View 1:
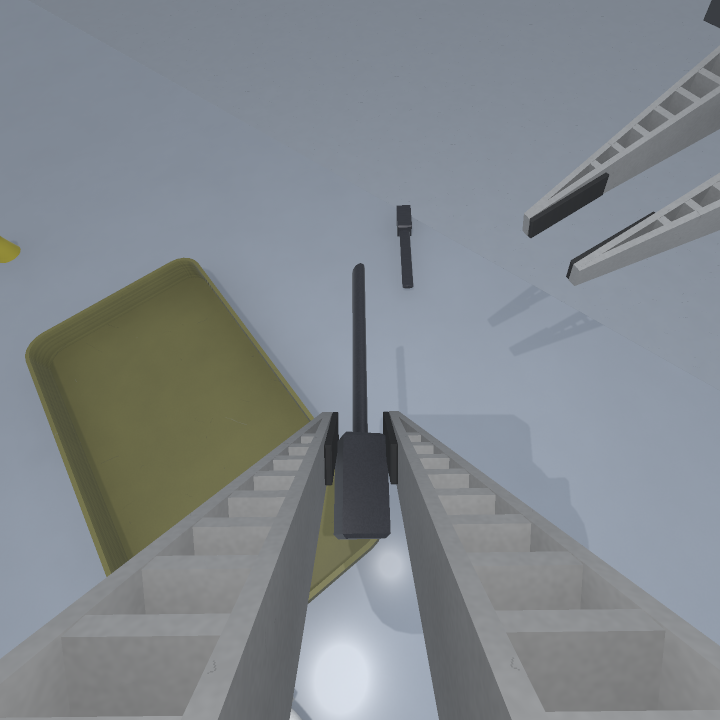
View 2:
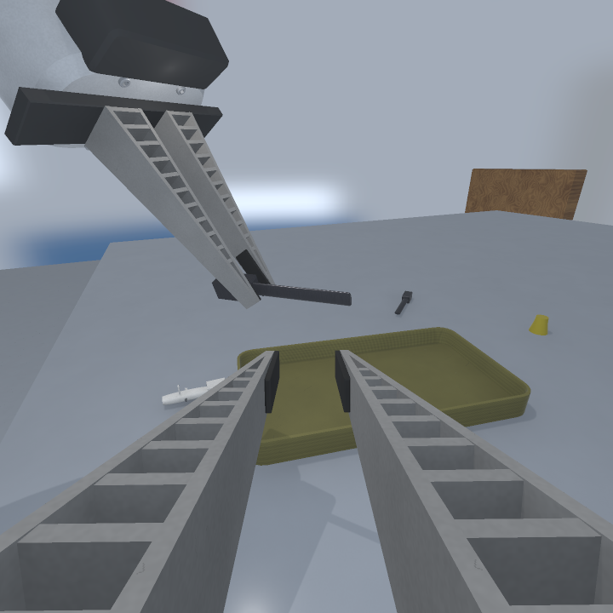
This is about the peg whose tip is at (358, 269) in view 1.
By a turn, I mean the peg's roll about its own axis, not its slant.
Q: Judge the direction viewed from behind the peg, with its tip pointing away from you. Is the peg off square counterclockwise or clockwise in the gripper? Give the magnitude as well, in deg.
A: Clockwise, 13.8°
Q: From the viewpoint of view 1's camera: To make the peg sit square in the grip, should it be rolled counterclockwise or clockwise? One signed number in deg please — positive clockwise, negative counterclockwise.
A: -13.8
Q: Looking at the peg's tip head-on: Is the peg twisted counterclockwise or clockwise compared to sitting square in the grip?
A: Counterclockwise
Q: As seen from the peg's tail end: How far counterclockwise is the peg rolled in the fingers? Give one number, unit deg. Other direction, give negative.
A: -13.8
